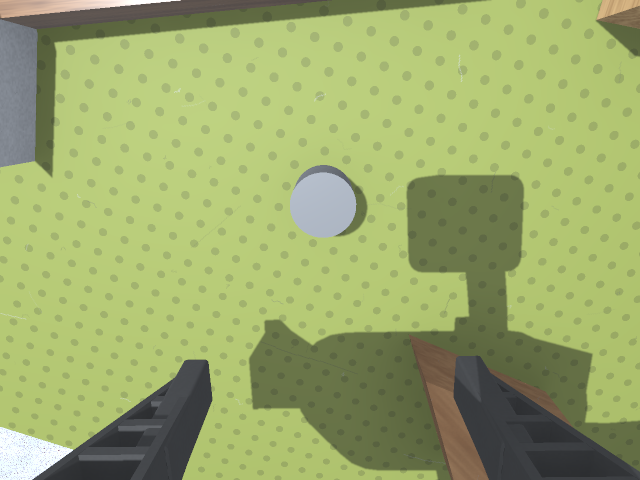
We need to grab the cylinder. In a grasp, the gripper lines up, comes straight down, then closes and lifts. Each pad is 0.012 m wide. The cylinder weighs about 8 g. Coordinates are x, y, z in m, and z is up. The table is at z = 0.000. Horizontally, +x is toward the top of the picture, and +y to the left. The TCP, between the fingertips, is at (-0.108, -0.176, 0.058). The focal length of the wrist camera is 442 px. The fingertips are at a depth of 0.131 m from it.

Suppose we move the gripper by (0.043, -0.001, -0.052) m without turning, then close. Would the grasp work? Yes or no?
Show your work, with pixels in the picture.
Open fingertips: (240, 202) and (428, 198)
Their height above the table: 0.006 m
Way in: clear.
The fingers overlap it by 0.015 m from their tips.
Width at the pads: 0.022 m
Once gripped, the pads press on it head-on.
Weight: about 8 g
Center of mass: (323, 199), 0.001 m horizontally from the middle of where it's gripped
The pads can hold that.
Answer: Yes

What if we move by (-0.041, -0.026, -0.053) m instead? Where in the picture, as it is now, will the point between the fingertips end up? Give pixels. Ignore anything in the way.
(388, 390)

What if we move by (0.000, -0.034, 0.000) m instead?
(448, 379)

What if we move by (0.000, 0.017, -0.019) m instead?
(280, 345)

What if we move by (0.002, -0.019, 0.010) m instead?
(403, 393)

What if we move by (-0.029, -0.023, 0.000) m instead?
(405, 460)
